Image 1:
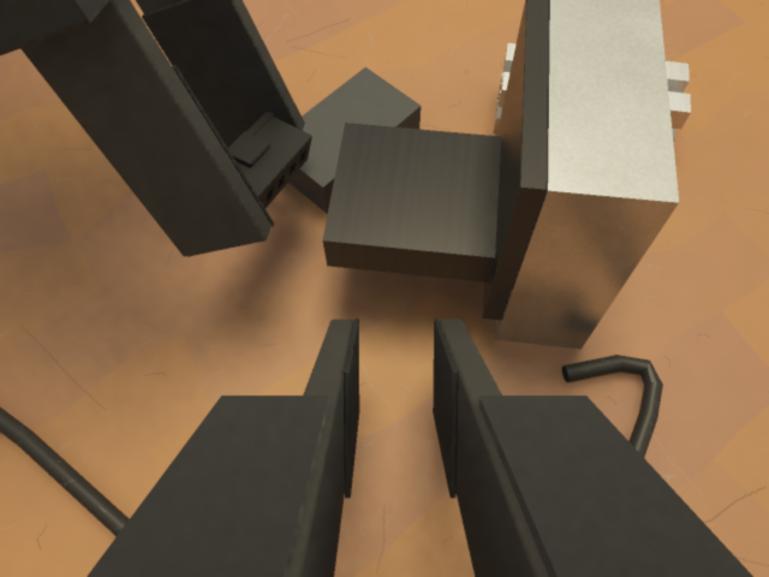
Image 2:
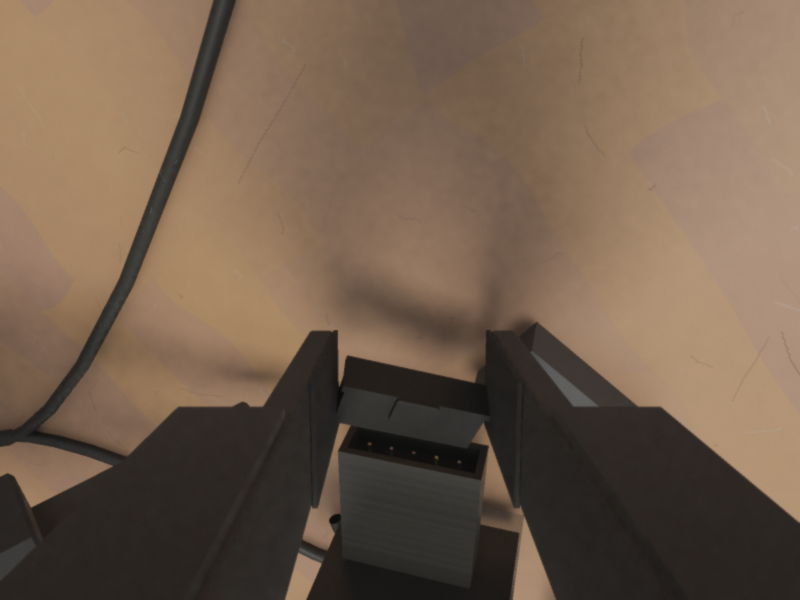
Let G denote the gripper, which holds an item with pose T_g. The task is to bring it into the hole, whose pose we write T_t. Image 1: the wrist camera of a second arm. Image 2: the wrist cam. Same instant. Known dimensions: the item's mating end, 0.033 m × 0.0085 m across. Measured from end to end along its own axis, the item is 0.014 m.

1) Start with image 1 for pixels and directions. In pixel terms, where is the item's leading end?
(281, 181)
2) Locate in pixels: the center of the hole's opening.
(336, 193)
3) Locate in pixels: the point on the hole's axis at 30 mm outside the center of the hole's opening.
(224, 182)
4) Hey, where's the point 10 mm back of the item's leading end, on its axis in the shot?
(247, 164)
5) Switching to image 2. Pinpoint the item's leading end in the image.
(401, 421)
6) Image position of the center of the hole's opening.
(413, 448)
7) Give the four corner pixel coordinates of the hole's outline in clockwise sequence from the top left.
(357, 425), (480, 449), (474, 473), (347, 447)
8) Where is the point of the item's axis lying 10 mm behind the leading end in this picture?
(413, 396)
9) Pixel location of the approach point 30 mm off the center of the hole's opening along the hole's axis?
(416, 353)
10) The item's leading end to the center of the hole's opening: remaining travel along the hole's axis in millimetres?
13.5 mm
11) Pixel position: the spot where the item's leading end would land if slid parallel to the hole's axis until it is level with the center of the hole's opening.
(400, 462)
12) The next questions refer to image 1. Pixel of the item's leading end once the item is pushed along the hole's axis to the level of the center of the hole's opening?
(333, 186)
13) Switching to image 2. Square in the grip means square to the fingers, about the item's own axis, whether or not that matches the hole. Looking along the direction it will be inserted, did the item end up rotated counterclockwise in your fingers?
No
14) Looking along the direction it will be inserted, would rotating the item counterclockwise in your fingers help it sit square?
Yes
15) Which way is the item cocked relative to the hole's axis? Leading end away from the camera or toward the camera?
away
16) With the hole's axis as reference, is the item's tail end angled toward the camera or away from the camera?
toward
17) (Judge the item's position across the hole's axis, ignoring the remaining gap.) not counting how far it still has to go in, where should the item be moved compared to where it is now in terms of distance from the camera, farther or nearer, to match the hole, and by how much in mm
farther, 5.1 mm
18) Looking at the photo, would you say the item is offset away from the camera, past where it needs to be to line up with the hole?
No
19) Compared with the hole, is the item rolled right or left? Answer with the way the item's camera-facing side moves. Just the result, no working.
right
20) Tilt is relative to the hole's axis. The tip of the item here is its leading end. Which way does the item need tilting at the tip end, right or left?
Right
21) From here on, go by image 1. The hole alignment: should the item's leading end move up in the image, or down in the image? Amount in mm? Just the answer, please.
down, 1.7 mm
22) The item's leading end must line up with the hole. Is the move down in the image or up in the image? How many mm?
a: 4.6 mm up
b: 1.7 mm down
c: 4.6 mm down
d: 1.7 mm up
b
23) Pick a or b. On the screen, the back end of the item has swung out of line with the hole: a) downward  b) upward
b
